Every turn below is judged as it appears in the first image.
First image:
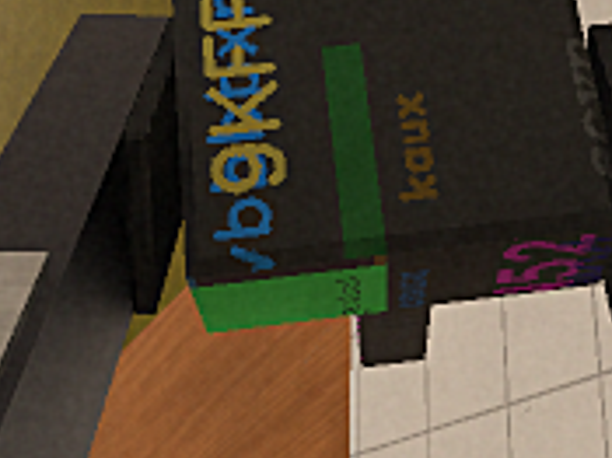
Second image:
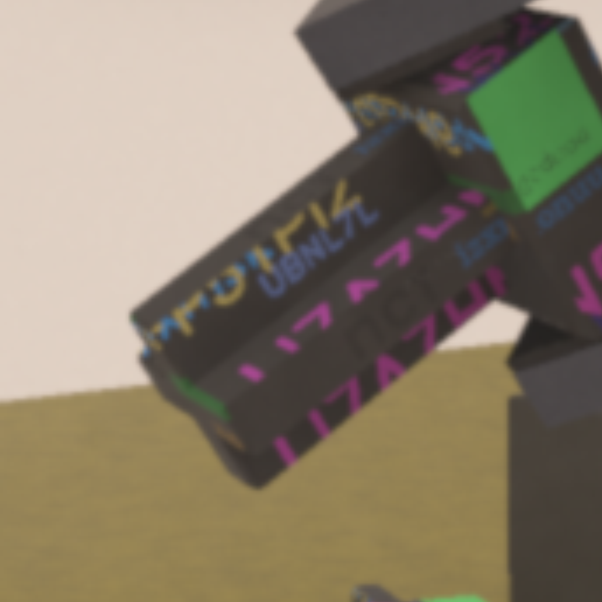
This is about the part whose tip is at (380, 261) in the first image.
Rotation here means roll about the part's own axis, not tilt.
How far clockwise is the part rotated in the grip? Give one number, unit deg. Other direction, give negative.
-8.2
